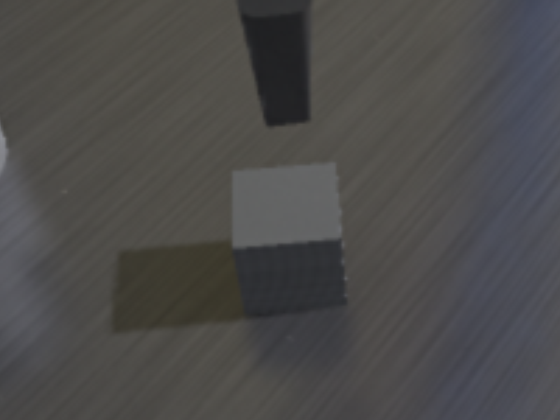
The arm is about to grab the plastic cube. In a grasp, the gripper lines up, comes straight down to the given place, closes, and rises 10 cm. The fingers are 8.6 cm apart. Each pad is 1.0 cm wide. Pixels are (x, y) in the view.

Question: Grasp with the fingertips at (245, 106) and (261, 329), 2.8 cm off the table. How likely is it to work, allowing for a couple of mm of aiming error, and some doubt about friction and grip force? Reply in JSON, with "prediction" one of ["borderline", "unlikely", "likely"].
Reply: {"prediction": "borderline"}
